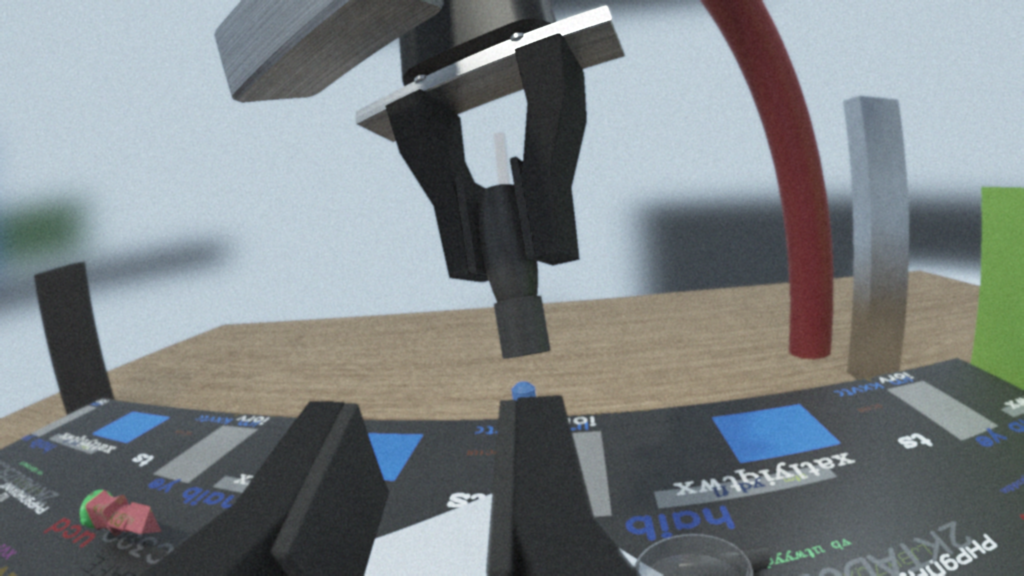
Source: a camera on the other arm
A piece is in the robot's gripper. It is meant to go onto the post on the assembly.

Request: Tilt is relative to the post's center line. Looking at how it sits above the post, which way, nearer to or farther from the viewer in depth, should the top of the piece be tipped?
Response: Toward the viewer

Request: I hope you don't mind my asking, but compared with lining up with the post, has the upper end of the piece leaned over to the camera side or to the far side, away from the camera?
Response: Far side

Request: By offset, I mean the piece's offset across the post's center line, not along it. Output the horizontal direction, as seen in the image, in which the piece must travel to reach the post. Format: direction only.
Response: left

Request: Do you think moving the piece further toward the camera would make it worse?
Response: Yes

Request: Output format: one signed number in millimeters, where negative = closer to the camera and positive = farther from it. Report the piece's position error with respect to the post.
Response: -3.5

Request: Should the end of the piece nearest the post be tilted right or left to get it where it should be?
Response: left

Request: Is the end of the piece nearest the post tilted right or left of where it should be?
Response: right
